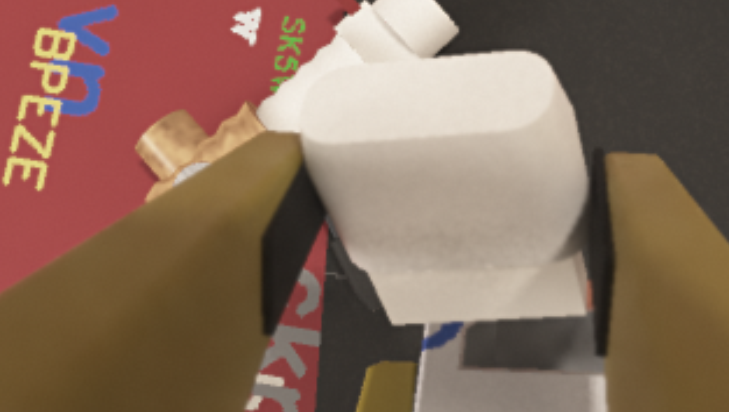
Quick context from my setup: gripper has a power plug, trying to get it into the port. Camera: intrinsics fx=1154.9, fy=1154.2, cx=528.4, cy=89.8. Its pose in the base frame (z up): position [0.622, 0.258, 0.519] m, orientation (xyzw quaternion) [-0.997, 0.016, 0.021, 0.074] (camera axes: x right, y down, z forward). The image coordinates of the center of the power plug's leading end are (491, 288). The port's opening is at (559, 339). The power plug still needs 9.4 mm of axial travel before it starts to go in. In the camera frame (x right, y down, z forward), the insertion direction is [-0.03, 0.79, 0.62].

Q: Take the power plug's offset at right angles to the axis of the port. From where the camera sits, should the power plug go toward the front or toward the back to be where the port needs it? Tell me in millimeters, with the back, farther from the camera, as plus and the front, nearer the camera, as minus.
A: +1 mm

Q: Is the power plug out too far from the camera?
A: No

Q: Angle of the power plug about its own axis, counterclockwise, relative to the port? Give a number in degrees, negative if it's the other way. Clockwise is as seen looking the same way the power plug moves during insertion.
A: -1.8

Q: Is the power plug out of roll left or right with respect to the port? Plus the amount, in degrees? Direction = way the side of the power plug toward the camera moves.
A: Left, 1.8°

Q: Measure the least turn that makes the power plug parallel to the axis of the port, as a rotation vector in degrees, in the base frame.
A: [-8, 9, -7]

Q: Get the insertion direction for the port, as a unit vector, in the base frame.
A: [-0.08, -0.69, -0.72]

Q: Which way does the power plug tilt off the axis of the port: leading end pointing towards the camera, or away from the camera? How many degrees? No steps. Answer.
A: Away, 8.5°

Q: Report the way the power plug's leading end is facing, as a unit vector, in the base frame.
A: [0.12, -0.57, -0.81]

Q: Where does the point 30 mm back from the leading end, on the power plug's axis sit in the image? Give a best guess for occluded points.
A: (430, 113)

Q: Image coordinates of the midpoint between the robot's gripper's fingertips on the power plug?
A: (459, 180)

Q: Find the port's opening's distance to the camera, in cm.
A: 14.2 cm

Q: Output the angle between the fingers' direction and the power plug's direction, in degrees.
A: 62.5°

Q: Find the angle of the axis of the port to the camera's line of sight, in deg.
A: 39.9°

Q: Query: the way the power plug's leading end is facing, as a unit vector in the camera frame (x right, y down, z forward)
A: [0.17, 0.68, 0.71]

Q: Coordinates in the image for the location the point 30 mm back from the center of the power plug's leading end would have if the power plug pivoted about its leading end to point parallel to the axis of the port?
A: (493, 80)

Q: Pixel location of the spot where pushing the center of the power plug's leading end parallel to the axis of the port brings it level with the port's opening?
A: (490, 341)
